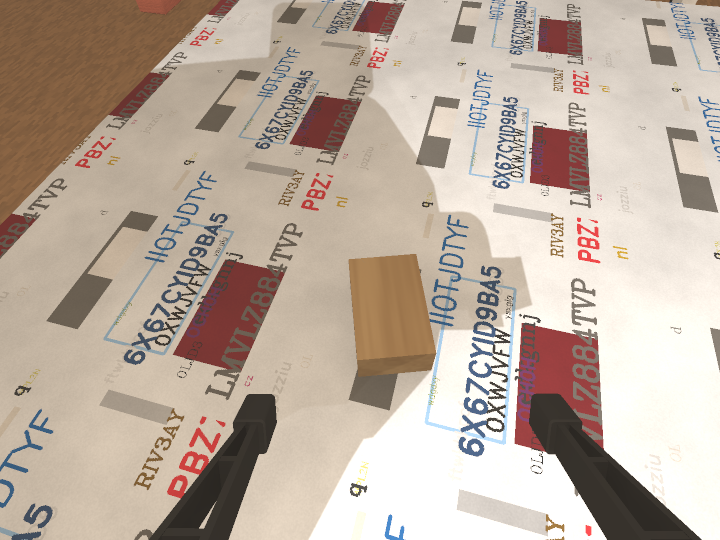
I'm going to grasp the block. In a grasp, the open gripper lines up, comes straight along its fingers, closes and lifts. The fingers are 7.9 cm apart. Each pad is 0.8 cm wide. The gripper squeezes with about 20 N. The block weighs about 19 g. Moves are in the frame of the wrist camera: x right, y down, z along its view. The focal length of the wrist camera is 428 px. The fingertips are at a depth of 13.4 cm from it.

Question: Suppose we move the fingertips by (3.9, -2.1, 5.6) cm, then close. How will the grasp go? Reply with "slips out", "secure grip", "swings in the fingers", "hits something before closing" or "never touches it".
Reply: hits something before closing

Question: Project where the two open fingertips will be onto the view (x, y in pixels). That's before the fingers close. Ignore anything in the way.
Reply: (387, 321) and (566, 320)

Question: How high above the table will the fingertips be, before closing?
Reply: 1.3 cm

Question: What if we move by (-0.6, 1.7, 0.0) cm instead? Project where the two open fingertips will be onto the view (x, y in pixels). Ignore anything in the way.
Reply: (256, 462) and (509, 463)

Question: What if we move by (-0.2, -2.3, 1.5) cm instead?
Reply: (280, 328) and (507, 327)

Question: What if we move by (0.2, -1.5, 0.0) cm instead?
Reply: (284, 360) and (537, 360)

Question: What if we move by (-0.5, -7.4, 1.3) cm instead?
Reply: (270, 182) and (500, 180)

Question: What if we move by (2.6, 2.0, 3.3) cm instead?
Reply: (359, 433) and (563, 433)

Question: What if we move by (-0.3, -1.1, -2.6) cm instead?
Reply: (243, 397) and (557, 397)
